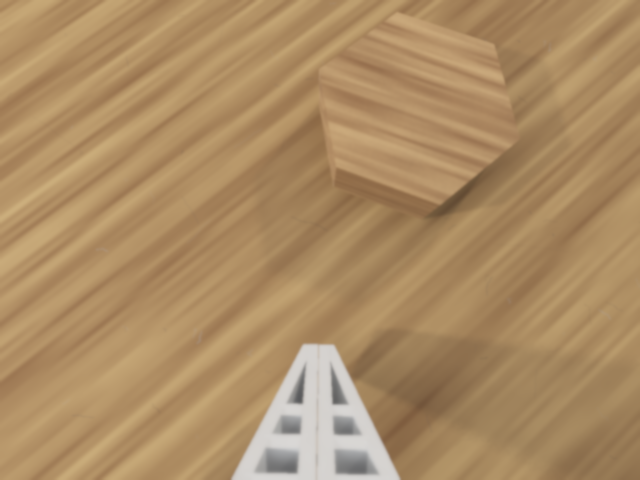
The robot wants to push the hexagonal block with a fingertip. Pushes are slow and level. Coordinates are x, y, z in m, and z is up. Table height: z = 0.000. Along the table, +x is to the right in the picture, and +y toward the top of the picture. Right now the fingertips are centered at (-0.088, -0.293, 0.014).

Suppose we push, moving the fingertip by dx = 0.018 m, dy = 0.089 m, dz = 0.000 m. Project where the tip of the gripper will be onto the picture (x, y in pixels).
(373, 81)

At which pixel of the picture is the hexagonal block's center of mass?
(409, 119)

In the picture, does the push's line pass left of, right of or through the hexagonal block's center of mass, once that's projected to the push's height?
Left of it

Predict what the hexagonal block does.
It slides, and turns clockwise by about 40° (seen from above).

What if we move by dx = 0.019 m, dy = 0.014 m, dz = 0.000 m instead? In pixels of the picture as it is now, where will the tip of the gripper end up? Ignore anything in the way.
(385, 318)

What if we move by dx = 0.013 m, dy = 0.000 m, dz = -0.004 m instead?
(363, 364)
